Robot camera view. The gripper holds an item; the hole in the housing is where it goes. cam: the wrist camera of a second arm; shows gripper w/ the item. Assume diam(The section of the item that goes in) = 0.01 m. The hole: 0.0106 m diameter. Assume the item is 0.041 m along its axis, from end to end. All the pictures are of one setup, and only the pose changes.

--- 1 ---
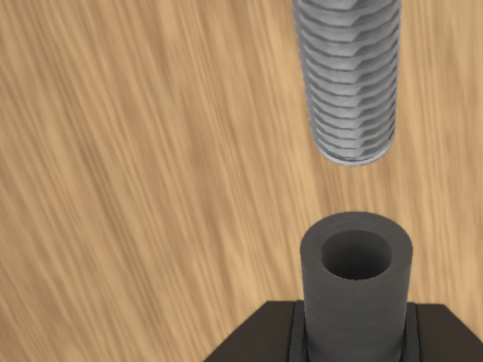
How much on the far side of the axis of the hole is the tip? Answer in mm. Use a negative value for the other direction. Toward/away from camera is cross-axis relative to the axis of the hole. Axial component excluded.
-1.4

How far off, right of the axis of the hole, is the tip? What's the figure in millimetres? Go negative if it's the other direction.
-0.6
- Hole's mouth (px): [356, 247]

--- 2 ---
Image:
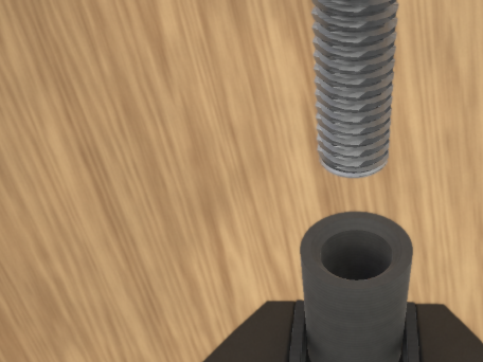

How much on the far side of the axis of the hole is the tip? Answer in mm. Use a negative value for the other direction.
6.7

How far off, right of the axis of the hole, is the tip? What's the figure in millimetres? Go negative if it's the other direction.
-0.6
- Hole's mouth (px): [356, 247]

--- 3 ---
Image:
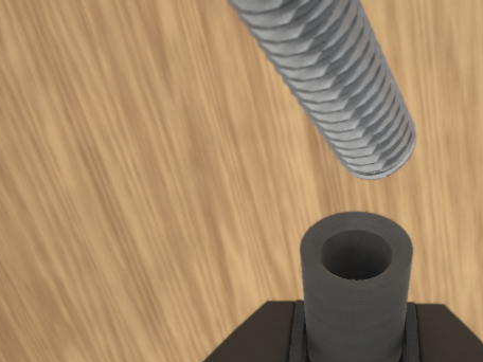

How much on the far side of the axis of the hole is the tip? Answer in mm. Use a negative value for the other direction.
-0.9

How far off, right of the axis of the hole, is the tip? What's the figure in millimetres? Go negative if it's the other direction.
2.4
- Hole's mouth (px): [356, 247]

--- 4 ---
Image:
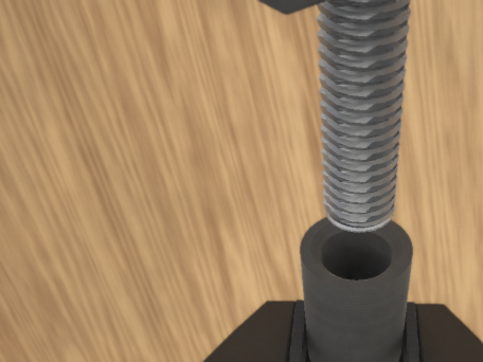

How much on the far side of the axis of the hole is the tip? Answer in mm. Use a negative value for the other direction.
1.6

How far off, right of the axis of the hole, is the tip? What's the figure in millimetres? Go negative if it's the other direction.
0.3
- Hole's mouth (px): [356, 247]

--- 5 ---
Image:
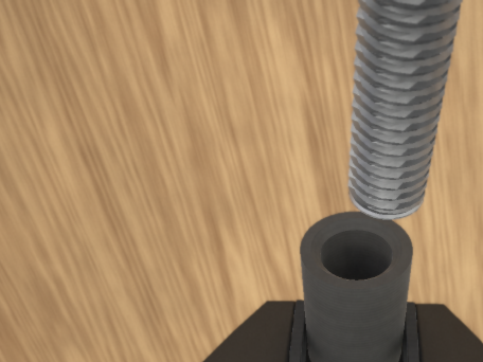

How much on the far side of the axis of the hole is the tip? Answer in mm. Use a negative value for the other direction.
-2.1

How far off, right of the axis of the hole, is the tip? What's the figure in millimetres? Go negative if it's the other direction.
3.7
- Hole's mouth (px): [356, 247]
